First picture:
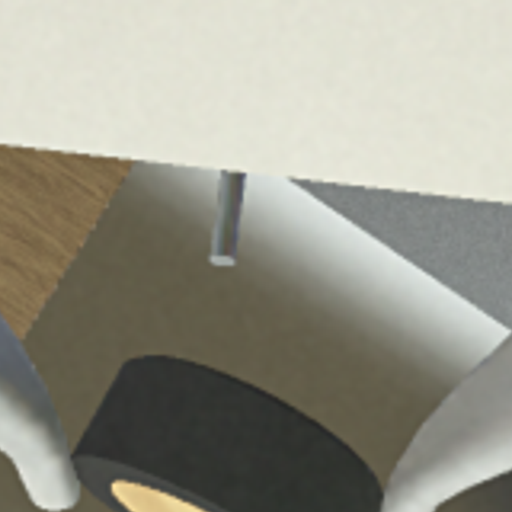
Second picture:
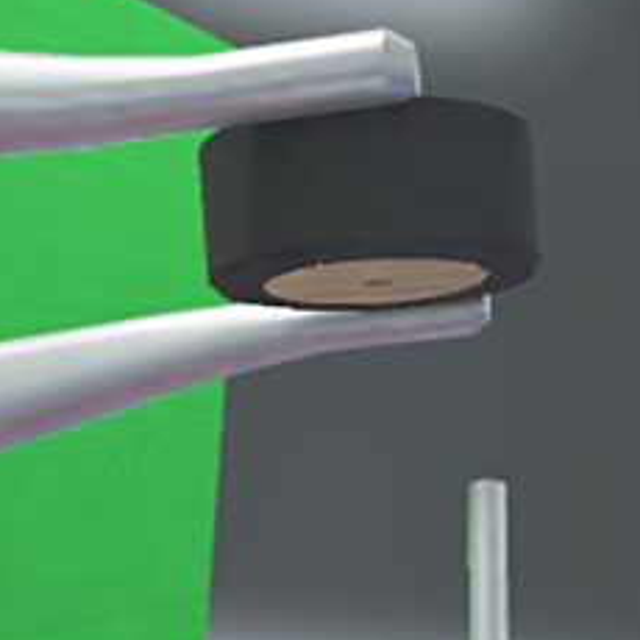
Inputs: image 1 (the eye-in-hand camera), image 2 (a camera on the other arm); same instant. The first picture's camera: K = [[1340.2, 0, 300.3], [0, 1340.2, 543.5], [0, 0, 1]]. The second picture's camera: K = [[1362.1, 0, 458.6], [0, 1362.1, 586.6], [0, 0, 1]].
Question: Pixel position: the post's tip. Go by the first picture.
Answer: (222, 260)
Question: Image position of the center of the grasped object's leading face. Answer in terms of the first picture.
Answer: (254, 433)
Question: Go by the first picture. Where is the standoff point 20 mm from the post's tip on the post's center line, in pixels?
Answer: (201, 421)
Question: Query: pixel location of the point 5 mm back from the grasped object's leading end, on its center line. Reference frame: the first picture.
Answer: (233, 473)
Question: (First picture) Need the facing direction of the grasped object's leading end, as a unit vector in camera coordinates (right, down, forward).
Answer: [0.44, -0.87, 0.22]
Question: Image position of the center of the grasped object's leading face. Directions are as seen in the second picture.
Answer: (376, 283)
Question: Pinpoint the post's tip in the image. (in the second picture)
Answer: (486, 487)
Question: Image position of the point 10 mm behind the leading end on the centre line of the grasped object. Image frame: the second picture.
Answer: (369, 176)
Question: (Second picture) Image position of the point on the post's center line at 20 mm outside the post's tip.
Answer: (483, 275)
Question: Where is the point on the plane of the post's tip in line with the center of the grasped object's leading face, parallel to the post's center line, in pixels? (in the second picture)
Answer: (373, 522)
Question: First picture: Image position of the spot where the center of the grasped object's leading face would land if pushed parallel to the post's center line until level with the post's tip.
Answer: (279, 226)
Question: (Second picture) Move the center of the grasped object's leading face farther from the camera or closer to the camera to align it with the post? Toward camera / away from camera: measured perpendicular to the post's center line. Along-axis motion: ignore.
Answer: closer
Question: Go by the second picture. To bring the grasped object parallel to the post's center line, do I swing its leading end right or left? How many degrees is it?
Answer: left, 3.9°
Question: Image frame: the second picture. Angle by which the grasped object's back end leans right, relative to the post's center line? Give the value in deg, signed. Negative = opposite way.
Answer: -3.9
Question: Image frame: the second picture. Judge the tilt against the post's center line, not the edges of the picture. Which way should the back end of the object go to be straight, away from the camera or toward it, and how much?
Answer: Away from the camera, 20.0 degrees.
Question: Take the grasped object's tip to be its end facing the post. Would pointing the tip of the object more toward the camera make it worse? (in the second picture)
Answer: No
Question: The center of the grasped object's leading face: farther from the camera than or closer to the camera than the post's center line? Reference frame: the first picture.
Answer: closer
